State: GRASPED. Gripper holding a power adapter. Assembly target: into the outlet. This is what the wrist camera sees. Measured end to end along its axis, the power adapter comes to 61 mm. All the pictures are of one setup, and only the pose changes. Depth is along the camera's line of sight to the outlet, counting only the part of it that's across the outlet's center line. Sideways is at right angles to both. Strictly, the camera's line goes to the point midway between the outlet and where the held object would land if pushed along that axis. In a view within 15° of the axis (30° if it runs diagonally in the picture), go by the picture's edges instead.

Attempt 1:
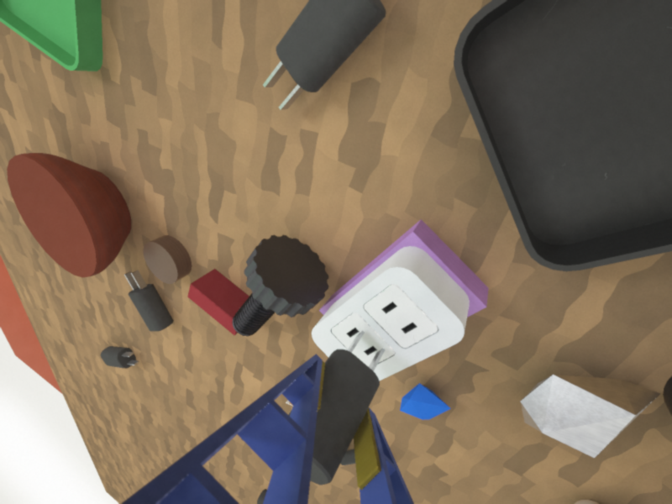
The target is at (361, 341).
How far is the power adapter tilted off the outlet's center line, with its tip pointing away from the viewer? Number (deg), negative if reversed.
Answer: -6

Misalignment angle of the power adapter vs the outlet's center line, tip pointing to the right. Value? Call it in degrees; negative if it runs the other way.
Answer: 2

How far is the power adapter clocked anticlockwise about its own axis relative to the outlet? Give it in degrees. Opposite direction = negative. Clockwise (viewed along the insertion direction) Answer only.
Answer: 8

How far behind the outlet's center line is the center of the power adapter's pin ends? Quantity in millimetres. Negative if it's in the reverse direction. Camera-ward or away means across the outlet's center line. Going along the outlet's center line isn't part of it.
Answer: -4.4

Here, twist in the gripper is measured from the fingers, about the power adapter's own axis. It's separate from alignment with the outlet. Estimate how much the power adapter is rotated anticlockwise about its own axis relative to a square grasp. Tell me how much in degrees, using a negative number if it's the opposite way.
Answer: 8

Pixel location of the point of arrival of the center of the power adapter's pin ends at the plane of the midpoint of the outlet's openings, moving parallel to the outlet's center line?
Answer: (371, 340)

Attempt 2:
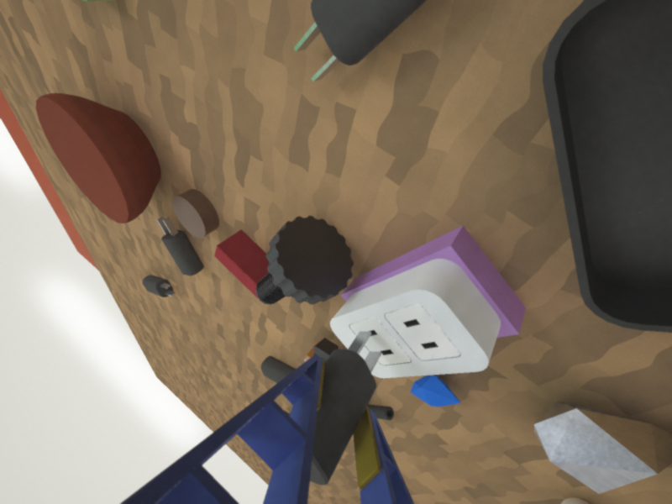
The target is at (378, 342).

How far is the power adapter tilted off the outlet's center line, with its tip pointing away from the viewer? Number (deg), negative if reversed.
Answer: 6

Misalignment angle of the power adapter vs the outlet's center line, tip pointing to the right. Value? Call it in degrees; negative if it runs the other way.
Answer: -2

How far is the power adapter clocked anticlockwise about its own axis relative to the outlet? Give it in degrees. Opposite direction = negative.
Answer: -18

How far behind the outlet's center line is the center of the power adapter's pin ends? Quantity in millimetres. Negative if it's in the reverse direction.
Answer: -0.6

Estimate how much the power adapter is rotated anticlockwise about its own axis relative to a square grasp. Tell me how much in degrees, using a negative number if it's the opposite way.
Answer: -25

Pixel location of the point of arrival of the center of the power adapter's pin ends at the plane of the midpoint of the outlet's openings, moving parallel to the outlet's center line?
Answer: (373, 338)

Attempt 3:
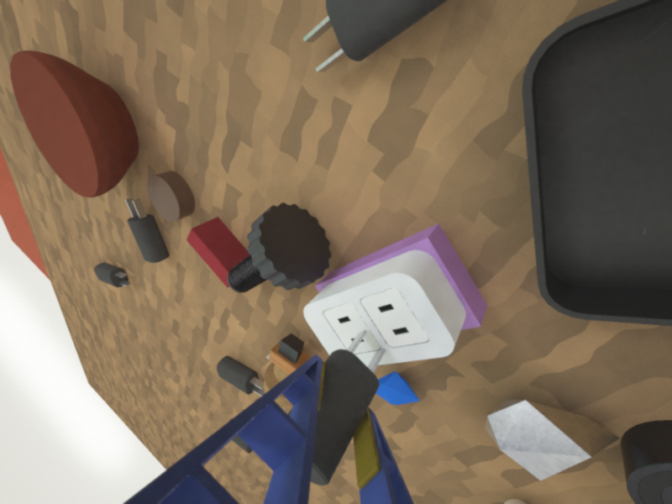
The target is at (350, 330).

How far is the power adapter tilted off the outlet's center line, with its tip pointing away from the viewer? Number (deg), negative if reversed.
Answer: -5

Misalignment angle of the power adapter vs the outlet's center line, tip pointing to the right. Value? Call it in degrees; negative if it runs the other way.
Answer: -2

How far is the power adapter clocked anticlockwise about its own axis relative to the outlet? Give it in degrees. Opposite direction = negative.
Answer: 13

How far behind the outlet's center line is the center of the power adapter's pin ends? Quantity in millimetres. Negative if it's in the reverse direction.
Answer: -5.3

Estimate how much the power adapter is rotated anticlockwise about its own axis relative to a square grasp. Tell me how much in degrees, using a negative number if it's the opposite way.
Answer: 0

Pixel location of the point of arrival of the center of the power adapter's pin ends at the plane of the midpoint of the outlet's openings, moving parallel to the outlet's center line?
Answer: (373, 339)

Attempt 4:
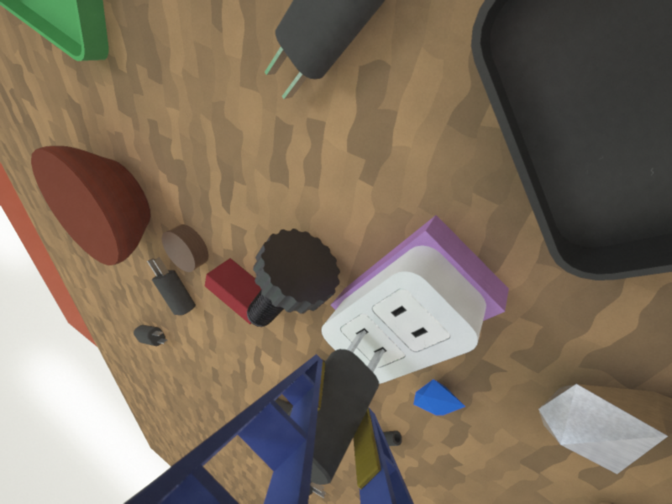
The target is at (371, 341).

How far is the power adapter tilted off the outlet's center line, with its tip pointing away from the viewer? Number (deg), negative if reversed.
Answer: 0

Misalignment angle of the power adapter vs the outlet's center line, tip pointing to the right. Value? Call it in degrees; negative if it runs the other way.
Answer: 0

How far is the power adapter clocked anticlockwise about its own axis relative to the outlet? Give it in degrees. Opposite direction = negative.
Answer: 0

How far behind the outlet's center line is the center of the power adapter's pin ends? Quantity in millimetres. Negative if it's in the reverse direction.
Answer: 0.0

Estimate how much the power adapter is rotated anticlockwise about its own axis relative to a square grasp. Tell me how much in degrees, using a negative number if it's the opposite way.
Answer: 0

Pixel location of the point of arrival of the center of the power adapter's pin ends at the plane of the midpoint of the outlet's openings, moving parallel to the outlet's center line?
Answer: (371, 341)

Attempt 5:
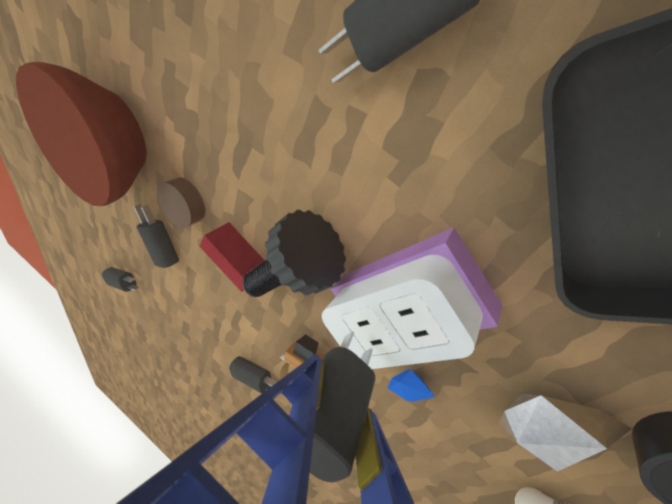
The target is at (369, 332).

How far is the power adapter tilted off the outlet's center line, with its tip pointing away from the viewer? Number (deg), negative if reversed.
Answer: 11

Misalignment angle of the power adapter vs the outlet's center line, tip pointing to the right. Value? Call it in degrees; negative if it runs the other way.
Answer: -9

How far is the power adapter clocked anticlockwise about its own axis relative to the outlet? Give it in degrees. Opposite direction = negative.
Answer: 13

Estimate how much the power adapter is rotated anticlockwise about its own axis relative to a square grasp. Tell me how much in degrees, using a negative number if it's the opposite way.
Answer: 0

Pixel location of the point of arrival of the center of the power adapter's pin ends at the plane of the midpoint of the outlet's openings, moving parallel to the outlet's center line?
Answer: (366, 331)
